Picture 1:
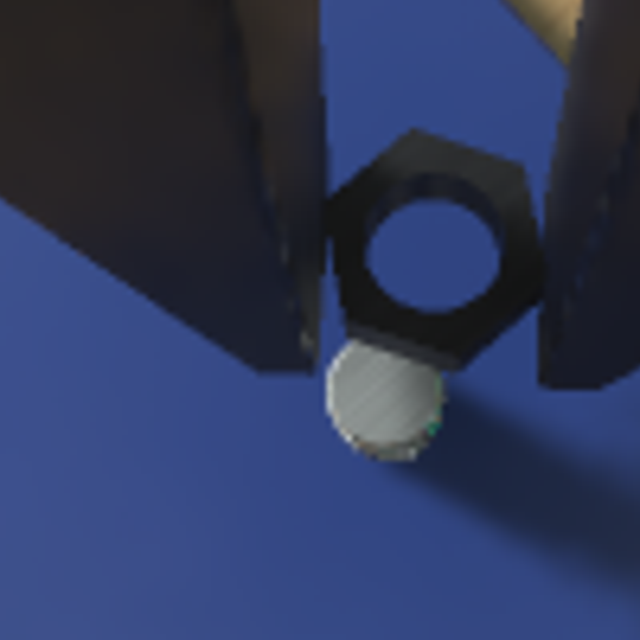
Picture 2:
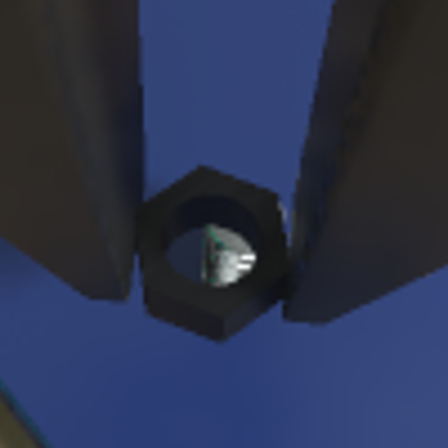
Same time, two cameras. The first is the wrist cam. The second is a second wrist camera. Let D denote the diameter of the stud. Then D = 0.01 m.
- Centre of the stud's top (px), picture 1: (384, 389)
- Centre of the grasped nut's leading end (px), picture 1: (433, 265)
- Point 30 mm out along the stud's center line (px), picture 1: (376, 341)
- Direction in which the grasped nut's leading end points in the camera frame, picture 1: [-0.09, 0.19, 0.98]
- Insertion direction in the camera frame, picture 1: [-0.08, 0.14, 0.99]
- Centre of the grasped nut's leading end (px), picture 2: (210, 269)
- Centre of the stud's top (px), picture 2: (246, 217)
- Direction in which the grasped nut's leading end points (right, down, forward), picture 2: [-0.10, 0.39, 0.91]
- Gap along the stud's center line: 5 mm
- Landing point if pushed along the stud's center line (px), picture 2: (208, 287)
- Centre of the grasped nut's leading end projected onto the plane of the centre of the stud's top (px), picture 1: (432, 274)
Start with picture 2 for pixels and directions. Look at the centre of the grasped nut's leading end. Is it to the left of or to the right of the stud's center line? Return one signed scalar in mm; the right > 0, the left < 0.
-4
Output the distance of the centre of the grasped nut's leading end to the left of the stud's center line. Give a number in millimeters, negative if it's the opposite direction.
4
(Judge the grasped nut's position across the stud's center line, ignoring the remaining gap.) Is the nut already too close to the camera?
Yes
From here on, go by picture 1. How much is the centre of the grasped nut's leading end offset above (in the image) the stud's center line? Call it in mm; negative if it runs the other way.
10
